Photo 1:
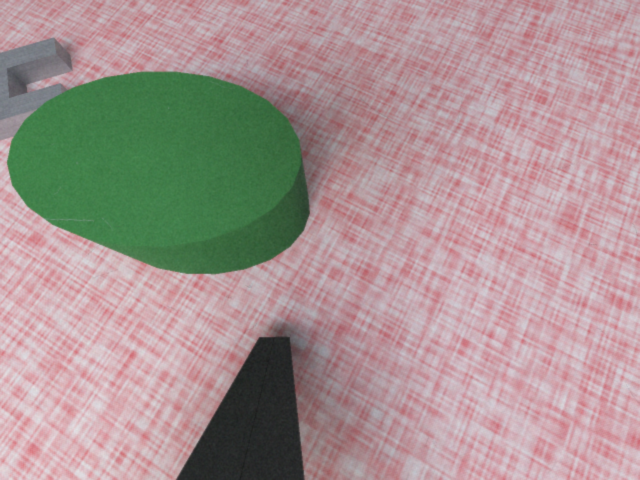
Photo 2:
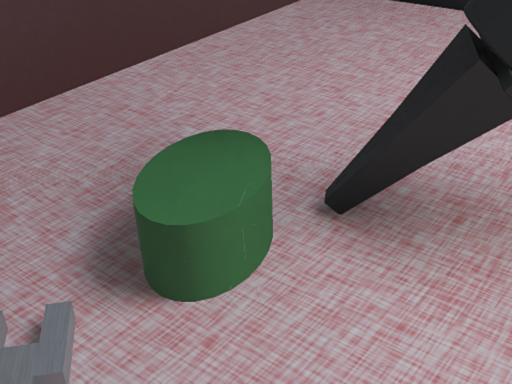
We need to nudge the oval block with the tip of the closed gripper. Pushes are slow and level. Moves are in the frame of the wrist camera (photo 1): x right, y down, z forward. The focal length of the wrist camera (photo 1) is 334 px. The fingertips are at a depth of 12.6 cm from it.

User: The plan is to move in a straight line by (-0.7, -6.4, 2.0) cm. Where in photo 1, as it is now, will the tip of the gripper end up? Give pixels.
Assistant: (267, 185)

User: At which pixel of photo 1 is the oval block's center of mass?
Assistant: (180, 181)

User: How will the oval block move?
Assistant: It slides, and turns counterclockwise by about 30° (seen from above).
